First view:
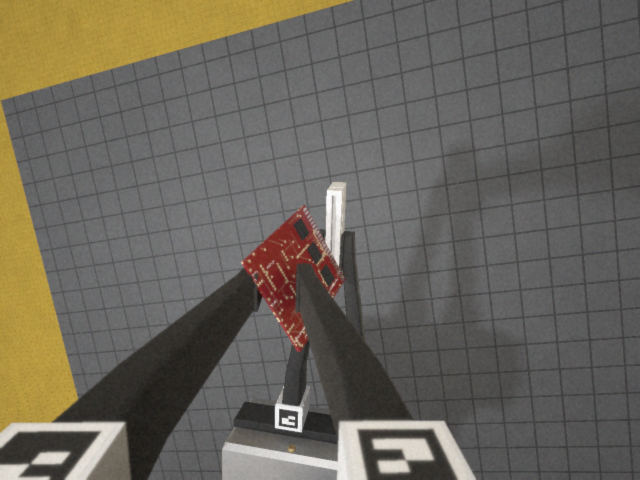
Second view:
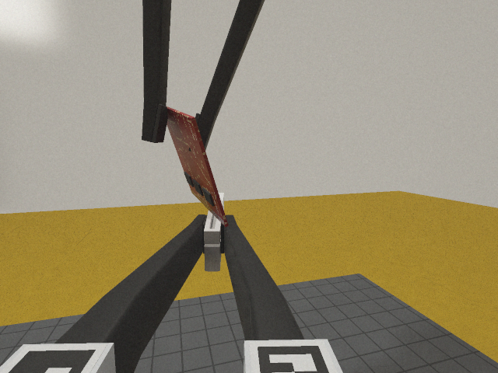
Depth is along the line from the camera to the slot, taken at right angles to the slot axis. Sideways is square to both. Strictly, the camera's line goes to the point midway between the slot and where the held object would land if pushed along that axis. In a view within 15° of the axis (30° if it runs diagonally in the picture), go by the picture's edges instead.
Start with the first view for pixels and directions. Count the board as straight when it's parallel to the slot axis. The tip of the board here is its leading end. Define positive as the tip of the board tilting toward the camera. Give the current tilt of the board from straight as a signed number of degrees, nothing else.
15
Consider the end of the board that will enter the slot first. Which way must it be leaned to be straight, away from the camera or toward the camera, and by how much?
Away from the camera, 15°
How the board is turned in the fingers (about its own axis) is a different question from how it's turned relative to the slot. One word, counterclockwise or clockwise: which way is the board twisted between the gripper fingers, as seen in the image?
counterclockwise
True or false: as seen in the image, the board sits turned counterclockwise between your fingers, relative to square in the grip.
True
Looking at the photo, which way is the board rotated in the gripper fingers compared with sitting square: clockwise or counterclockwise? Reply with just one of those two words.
counterclockwise
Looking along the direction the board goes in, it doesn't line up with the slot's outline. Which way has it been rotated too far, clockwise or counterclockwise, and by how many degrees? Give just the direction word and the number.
counterclockwise 28
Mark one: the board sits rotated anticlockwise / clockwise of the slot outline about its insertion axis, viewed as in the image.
anticlockwise
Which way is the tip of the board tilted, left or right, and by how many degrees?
Right, 9 degrees
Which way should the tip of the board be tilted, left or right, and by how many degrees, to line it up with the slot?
Left, 9 degrees
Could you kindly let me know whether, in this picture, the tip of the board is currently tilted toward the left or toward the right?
The tip is tilted toward the right.
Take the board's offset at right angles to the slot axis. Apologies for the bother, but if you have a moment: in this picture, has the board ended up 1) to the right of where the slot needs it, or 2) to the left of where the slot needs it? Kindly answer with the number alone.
2
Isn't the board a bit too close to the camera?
No
